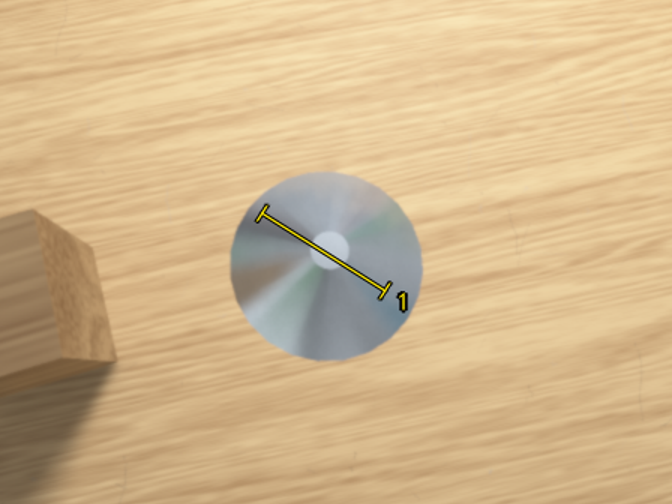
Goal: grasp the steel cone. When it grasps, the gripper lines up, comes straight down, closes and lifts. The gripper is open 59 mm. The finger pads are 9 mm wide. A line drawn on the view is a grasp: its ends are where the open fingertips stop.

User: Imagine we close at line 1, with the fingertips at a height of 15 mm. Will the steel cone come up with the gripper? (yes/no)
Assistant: no
